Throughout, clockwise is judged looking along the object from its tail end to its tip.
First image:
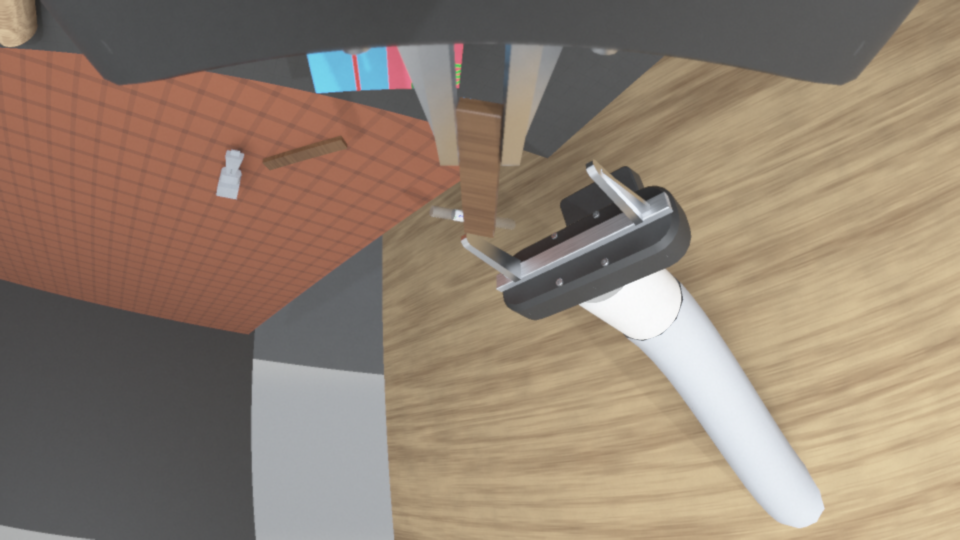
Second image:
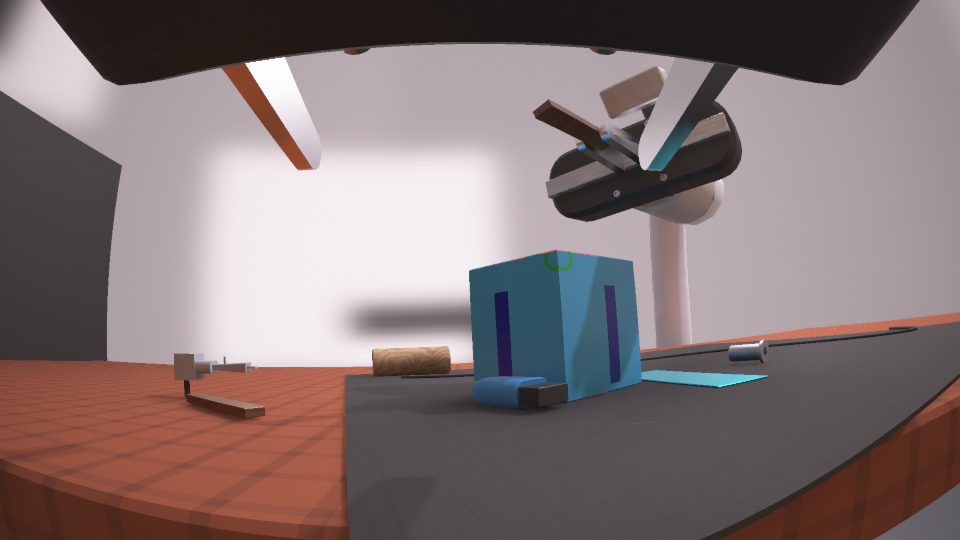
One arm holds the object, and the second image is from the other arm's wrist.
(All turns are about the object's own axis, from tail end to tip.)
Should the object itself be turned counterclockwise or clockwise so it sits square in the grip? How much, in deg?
12 degrees counterclockwise
